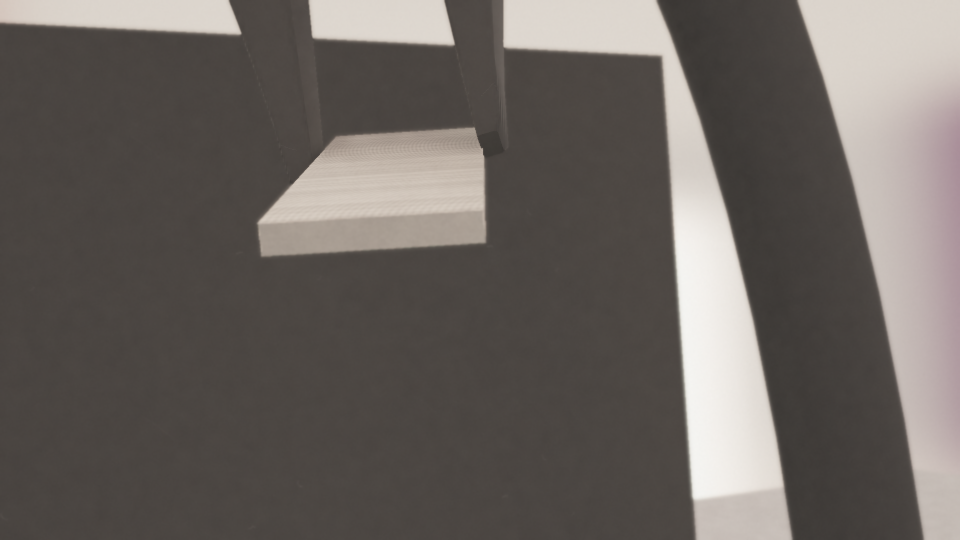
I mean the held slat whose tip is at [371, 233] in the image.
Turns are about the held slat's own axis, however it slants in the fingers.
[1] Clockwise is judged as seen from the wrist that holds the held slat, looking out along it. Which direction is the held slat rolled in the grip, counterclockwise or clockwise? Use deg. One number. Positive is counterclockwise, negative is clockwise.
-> 13
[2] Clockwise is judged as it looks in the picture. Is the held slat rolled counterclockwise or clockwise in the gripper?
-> clockwise
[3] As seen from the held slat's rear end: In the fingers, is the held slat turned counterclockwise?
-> yes
